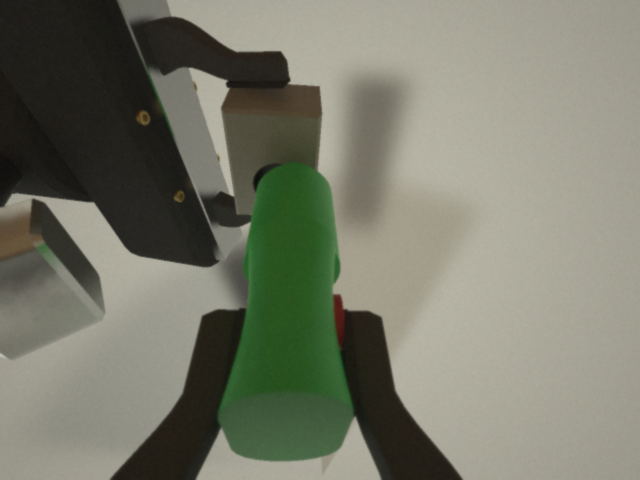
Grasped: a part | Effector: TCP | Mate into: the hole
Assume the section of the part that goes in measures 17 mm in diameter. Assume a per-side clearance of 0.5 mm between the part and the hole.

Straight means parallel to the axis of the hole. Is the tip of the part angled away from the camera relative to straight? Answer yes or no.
yes
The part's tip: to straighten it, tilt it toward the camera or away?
Toward, by 3°.
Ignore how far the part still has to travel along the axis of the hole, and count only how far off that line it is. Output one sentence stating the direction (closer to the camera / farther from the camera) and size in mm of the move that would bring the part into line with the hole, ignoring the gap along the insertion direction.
Move it 4 mm farther from the camera.
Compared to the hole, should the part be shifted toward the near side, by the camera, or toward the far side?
Toward the far side, 4 mm.
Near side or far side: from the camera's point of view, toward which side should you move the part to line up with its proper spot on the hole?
Far side
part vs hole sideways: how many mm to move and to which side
6 mm, left
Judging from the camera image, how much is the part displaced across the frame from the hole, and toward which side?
6 mm toward the right
